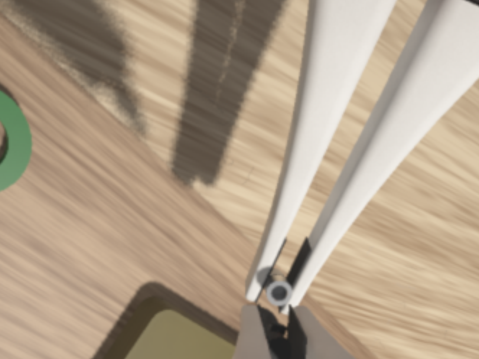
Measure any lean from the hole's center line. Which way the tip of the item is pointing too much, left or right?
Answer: It points too much to the left.
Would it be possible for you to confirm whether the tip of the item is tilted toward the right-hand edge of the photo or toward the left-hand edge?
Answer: It is tilted toward the left-hand edge.
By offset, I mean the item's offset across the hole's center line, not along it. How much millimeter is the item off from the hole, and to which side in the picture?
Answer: 11.4 mm to the left
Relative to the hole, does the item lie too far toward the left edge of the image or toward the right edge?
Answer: It lies too far toward the left edge.
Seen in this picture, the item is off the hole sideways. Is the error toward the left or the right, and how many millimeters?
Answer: Toward the left, 11.4 mm
